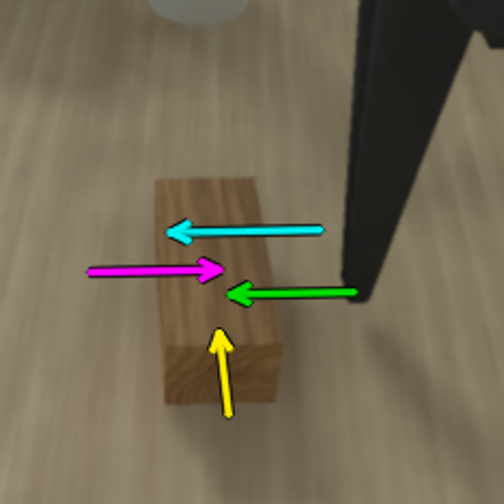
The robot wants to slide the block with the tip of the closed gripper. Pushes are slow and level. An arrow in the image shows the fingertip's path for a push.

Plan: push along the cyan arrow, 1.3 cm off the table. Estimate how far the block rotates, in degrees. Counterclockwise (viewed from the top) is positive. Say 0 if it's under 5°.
39
